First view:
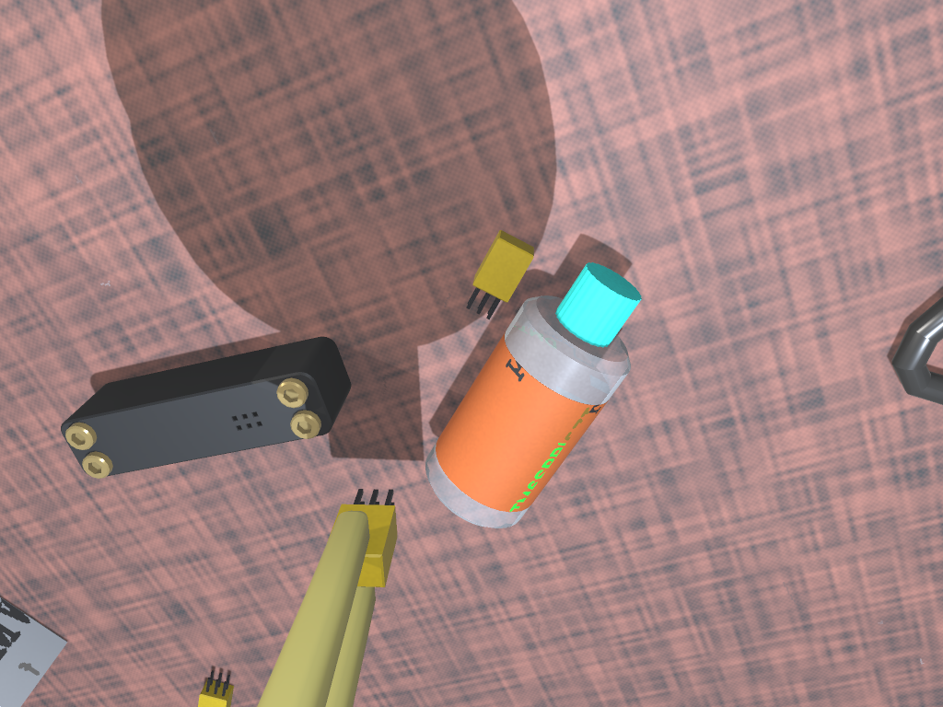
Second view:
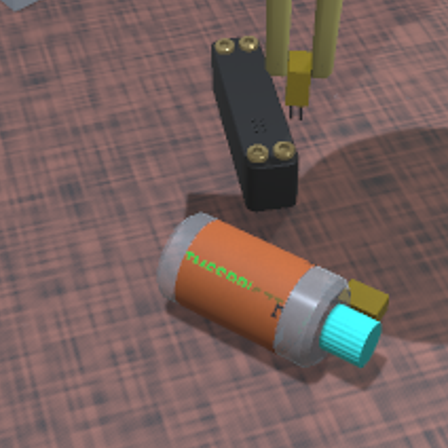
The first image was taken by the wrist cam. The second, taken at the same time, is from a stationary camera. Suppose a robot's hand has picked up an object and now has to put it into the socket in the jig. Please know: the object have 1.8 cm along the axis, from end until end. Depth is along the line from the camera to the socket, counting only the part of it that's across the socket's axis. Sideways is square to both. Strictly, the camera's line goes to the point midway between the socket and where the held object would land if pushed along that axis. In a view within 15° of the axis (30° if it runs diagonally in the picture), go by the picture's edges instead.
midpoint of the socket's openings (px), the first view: (246, 421)
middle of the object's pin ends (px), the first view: (376, 497)
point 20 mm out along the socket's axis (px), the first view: (211, 473)
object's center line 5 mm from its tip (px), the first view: (371, 515)
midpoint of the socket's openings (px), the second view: (259, 125)
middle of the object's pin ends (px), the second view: (295, 112)
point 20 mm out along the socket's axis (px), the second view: (259, 76)
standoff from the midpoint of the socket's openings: 40 mm
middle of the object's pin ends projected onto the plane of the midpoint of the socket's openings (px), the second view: (291, 216)
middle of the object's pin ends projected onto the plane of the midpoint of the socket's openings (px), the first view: (414, 383)

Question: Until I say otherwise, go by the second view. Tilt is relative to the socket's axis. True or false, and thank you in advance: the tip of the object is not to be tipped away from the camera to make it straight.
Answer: True

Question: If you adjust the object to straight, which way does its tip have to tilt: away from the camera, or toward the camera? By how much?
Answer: Toward the camera, 2 degrees

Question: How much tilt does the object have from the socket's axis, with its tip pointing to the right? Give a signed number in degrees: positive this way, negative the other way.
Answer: -1

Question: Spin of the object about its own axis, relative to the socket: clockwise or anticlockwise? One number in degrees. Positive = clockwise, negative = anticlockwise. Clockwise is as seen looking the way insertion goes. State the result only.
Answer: 14

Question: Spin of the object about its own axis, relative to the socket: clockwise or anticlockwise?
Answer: clockwise

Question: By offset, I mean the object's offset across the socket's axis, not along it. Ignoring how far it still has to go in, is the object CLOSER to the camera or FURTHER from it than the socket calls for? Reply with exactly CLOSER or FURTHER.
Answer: CLOSER

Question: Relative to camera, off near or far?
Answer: Near

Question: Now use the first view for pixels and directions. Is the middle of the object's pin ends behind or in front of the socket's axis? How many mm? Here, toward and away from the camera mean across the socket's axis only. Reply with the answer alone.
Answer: 29 mm in front

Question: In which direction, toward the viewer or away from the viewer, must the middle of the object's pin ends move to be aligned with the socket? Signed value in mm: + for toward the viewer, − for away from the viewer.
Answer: -29
